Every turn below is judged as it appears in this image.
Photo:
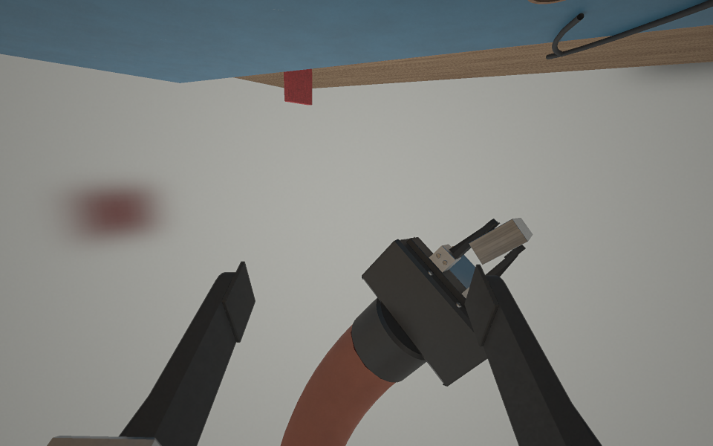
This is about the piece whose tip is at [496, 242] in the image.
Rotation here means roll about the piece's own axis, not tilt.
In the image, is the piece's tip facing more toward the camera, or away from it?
Toward

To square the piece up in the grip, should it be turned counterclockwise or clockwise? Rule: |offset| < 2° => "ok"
Counterclockwise
